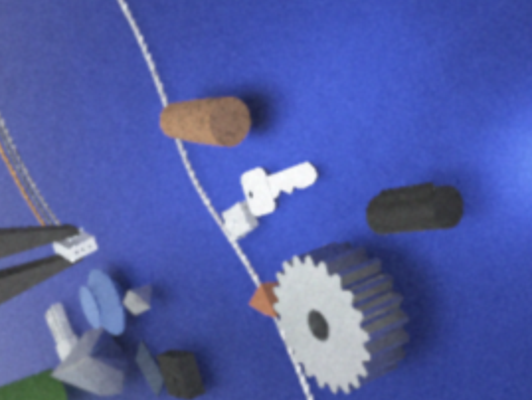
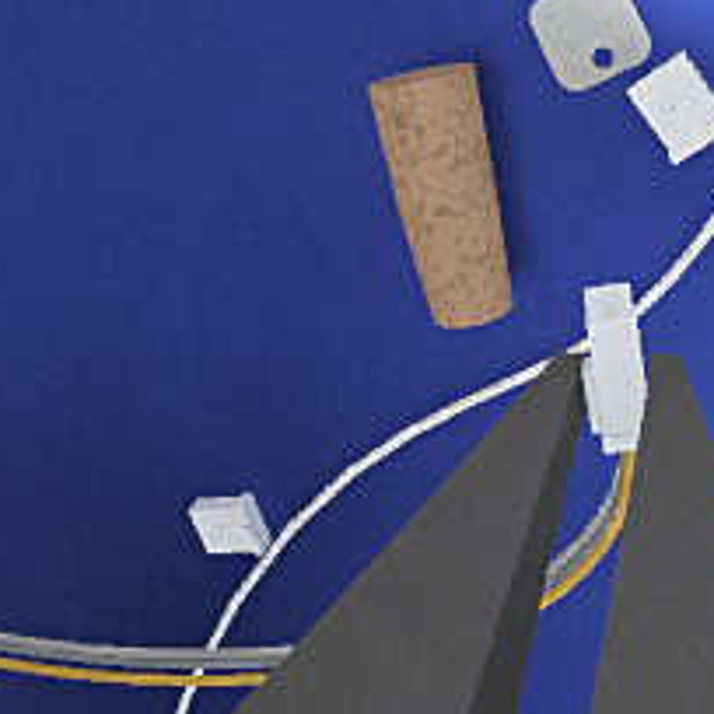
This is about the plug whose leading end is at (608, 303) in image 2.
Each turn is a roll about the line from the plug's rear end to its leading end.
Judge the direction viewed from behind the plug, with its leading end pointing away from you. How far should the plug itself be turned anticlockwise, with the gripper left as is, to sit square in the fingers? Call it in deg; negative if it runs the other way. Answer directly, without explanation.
+9.5
